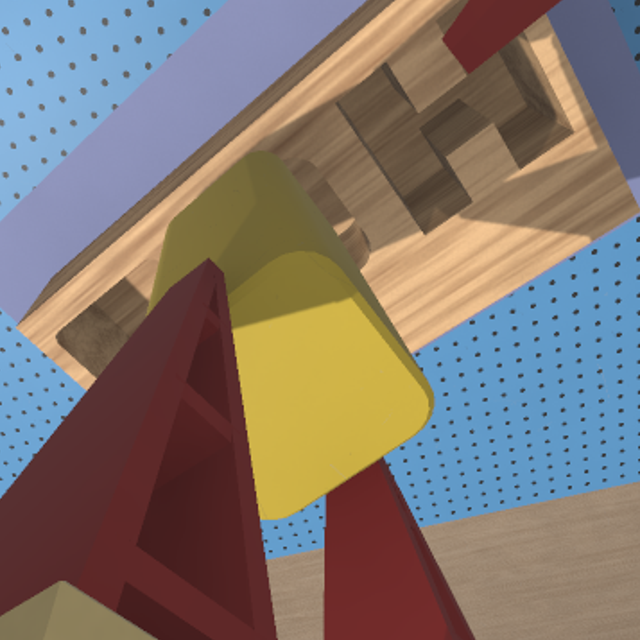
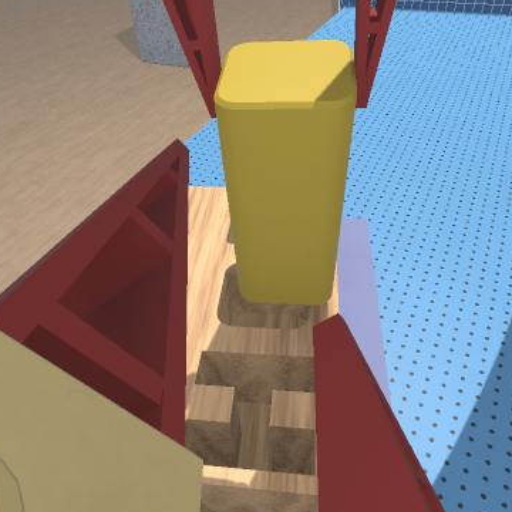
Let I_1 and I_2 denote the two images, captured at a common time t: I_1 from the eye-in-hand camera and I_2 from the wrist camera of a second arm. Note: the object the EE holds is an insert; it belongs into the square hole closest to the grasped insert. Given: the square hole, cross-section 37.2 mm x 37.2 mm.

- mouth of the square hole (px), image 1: [286, 245]
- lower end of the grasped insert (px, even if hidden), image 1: [253, 242]
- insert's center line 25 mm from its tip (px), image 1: [260, 274]
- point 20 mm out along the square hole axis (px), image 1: [287, 274]
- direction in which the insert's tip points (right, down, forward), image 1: [-0.06, -0.50, 0.87]
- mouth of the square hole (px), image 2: [264, 293]
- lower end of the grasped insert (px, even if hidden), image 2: [286, 269]
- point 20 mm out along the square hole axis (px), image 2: [263, 257]
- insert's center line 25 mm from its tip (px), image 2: [286, 225]
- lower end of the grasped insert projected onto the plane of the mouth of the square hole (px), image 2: [286, 287]
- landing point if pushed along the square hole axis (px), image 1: [254, 228]
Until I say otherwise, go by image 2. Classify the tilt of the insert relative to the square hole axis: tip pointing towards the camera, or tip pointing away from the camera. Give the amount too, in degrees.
away, 6.2°
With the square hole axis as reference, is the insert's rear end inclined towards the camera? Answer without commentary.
yes
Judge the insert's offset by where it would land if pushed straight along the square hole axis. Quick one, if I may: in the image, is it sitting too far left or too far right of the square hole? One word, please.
right
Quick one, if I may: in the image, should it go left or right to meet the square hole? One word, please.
left
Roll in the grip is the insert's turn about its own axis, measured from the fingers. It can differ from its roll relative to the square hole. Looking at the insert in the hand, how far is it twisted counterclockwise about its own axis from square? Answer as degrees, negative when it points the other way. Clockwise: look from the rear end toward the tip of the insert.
-0.4
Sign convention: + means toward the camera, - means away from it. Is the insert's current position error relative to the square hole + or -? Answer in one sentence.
The error is -.
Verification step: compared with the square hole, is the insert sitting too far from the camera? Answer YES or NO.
YES
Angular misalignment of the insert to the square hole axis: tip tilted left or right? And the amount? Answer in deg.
right, 0.4°
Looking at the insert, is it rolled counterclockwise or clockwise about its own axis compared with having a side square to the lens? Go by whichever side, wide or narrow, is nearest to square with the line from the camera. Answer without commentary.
clockwise
